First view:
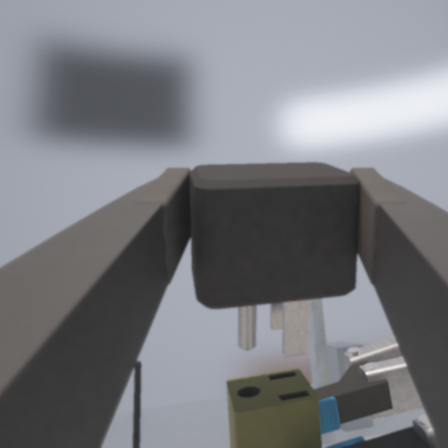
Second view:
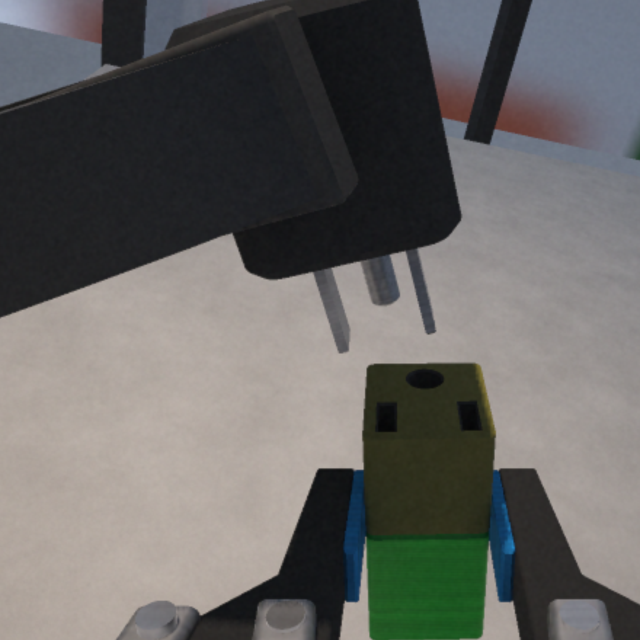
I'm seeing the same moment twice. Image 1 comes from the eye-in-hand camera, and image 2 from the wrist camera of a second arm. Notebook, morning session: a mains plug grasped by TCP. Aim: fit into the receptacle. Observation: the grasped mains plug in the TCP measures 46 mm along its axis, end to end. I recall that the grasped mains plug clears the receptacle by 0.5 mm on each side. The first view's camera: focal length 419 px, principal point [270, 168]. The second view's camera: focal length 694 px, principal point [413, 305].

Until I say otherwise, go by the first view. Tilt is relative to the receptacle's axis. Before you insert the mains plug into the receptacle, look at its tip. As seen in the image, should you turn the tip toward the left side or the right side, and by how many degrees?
The right side, 4 degrees

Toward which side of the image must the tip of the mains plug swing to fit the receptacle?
Right

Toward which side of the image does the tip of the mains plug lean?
Left

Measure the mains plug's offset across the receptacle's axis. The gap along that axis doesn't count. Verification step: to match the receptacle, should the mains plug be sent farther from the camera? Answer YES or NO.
YES

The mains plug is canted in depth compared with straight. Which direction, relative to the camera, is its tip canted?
Away from the camera

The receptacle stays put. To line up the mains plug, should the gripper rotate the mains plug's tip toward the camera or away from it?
Rotate the tip 12° toward the camera.

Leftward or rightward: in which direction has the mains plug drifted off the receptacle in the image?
Rightward
